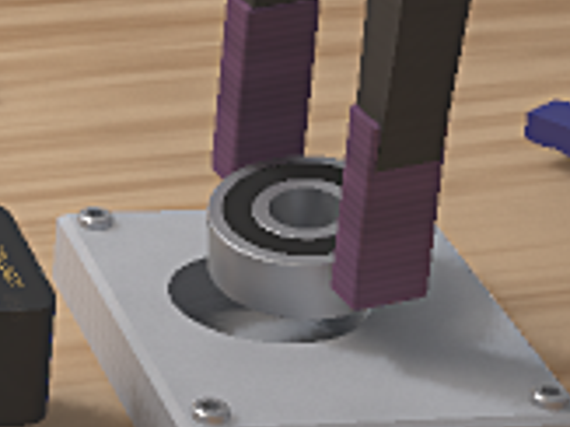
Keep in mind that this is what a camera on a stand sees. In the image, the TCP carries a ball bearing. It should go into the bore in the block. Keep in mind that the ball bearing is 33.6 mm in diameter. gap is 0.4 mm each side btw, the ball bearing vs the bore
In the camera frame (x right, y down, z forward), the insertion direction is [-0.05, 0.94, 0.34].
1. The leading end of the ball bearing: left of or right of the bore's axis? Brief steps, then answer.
Leading end at (306, 262), bore at (268, 297)
Gap along the axis ≈ 5.8 mm
Pushed straight in, it lands at (303, 292)
Its miss has a component of 34.2 px right
Scale that way ≈ 5.89 px/mm
Offset = 34.2 / 5.89 = 5.8 mm
Answer: right

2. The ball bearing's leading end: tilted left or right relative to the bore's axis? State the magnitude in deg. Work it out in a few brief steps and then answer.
Leading end at (306, 262)
10 mm back along its center line: (306, 213)
If it were straight, that would be at (311, 209)
The difference has a component of 5.3 px left
At about 5.94 px/mm, that's 5.3 / 5.94 = 0.9 mm
Its tail end leans asin(0.9 / 10) = 5° that way, so its leading end points right
Answer: right, 5 deg

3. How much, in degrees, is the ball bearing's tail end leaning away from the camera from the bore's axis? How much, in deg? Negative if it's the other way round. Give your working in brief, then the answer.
Leading end at (306, 262)
10 mm back along its center line: (306, 213)
If it were straight, that would be at (311, 209)
The difference has a component of 4.0 px towards the camera
At about 2.45 px/mm, that's 4.0 / 2.45 = 1.6 mm
Its tail end leans asin(1.6 / 10) = 9° that way, so its leading end points away from the camera
Answer: -9

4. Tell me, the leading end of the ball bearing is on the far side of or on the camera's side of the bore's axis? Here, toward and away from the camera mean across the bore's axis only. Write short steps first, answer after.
Leading end at (306, 262), bore at (268, 297)
Gap along the axis ≈ 5.8 mm
Pushed straight in, it lands at (303, 292)
Its miss has a component of 8.5 px away from the camera
Scale that way ≈ 2.56 px/mm
Offset = 8.5 / 2.56 = 3.3 mm
Answer: far side
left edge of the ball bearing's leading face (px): (208, 258)
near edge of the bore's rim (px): (263, 342)
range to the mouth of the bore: 67.8 cm
